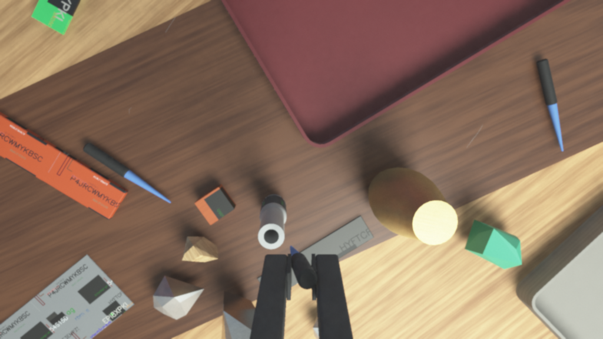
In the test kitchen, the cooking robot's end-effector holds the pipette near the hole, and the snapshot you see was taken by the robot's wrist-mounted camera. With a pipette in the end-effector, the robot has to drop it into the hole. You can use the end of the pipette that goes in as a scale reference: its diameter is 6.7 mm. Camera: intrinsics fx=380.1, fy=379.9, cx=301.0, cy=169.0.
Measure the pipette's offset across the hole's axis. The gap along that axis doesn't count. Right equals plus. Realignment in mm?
-12 mm

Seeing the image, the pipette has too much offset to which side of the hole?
The right

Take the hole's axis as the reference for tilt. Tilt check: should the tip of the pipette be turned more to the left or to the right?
right

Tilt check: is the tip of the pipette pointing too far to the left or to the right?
left

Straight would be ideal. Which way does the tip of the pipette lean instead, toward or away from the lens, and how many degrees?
Away from the lens, 10.0°

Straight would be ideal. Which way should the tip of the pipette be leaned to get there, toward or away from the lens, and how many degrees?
Toward the lens, 10.0°

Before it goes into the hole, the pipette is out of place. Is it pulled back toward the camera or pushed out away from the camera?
Pushed out

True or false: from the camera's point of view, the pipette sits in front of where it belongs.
False
